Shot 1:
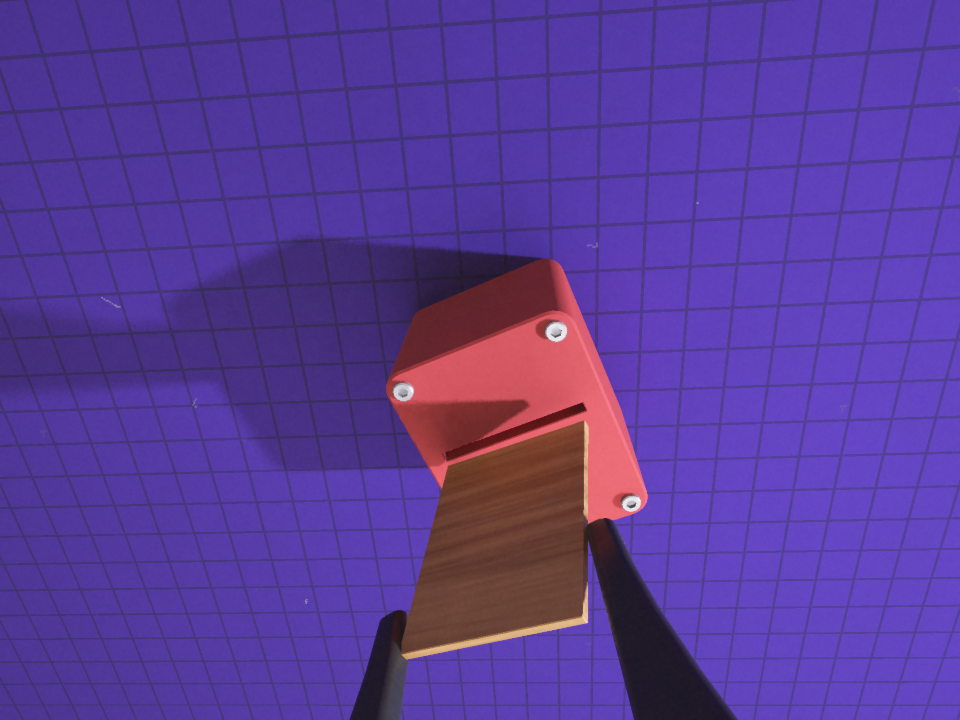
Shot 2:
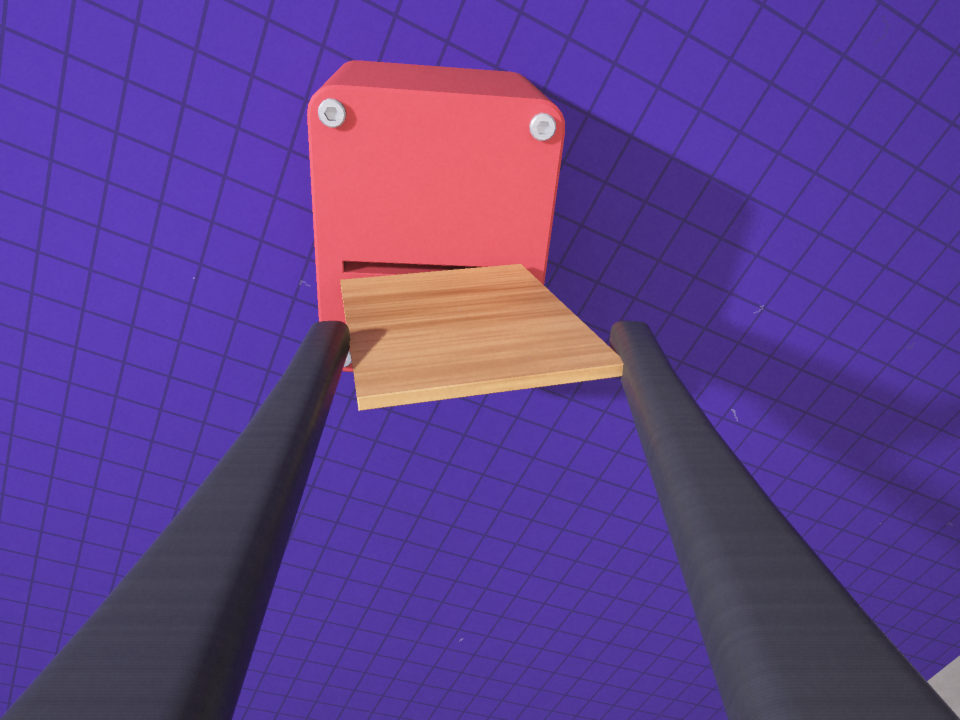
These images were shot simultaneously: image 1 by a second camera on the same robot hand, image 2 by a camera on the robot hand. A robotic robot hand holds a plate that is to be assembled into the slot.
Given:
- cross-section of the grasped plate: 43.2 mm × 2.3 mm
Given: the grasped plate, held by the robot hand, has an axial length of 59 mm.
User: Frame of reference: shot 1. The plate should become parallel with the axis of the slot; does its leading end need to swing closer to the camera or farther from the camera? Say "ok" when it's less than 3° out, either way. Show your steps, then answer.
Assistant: Leading end at (515, 446)
50 mm back along its center line: (492, 601)
If it were straight, that would be at (515, 576)
The difference has a component of 28.8 px farther from the camera
At about 3.58 px/mm, that's 28.8 / 3.58 = 8.0 mm
Its tail end leans asin(8.0 / 50) = 9° that way, so its leading end points closer to the camera
So: farther

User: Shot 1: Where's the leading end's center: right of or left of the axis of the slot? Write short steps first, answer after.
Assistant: Leading end at (515, 446), slot at (512, 432)
Gap along the axis ≈ 5.8 mm
Pushed straight in, it lands at (515, 435)
Its miss has a component of 2.5 px right
Scale that way ≈ 3.49 px/mm
Offset = 2.5 / 3.49 = 0.7 mm
So: right

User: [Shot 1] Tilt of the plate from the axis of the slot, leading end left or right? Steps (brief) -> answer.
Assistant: Leading end at (515, 446)
50 mm back along its center line: (492, 601)
If it were straight, that would be at (515, 576)
The difference has a component of 23.0 px left
At about 4.73 px/mm, that's 23.0 / 4.73 = 4.9 mm
Its tail end leans asin(4.9 / 50) = 6° that way, so its leading end points right
So: right

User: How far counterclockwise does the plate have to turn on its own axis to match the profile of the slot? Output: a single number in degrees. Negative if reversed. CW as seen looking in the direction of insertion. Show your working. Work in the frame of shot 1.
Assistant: Across its leading end, its midline runs from (450, 468) to (586, 422)
Matched to the slot, that would run from (447, 464) to (588, 427)
So it's rolled about 4° counterclockwise
So: -4

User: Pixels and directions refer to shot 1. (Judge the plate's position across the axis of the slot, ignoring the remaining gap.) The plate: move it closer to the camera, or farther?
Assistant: Closer

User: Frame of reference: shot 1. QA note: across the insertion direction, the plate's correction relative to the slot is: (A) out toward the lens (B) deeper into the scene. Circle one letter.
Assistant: A

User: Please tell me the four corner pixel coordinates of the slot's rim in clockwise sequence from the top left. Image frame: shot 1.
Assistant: (442, 454), (582, 402), (586, 410), (446, 461)

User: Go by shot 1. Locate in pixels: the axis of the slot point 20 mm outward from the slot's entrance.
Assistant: (512, 473)

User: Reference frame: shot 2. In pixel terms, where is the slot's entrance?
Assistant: (434, 270)

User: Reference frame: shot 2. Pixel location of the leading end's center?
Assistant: (433, 276)

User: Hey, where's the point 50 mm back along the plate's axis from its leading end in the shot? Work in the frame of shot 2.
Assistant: (484, 362)

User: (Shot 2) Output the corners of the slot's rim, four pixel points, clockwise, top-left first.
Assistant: (343, 261), (522, 269), (521, 279), (343, 272)

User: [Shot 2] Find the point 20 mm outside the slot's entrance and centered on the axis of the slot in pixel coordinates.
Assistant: (435, 306)

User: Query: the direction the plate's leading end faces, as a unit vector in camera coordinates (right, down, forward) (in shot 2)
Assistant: [-0.24, -0.41, 0.88]

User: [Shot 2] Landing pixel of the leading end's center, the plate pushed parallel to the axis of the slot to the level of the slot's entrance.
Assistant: (432, 266)
